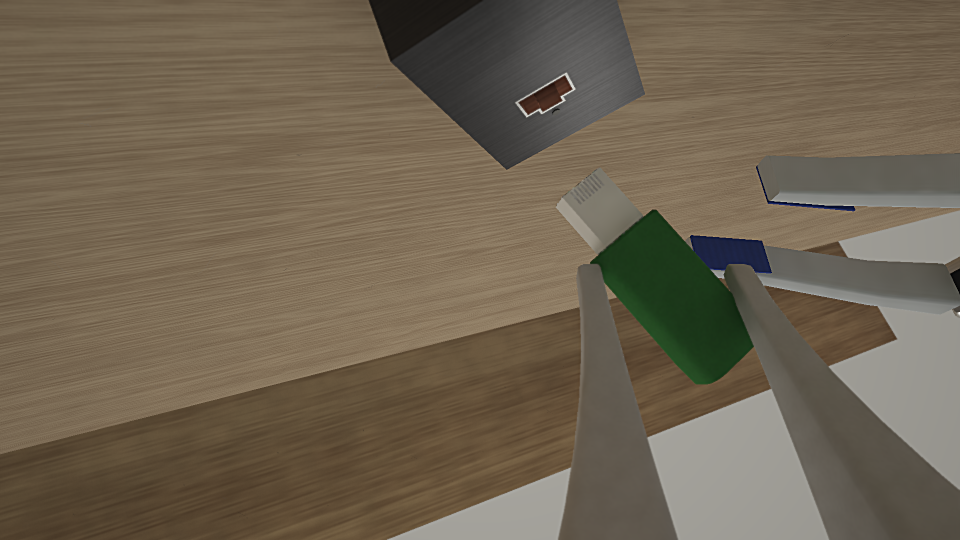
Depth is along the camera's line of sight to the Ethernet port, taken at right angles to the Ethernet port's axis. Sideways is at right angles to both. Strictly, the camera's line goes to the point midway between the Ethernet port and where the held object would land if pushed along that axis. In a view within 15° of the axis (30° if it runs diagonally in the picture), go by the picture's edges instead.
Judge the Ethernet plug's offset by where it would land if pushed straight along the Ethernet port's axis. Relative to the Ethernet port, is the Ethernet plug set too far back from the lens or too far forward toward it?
Too far back from the lens, 4.0 mm.
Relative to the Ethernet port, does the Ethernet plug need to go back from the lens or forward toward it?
Forward toward the lens, 4.0 mm.
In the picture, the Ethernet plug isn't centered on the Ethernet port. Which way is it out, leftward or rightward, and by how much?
Leftward, 2.1 mm
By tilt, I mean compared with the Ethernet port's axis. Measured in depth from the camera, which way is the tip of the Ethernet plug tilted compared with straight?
Toward the camera
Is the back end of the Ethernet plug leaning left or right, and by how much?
Right, 16.6°
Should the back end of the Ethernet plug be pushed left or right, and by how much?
Left, 16.6°
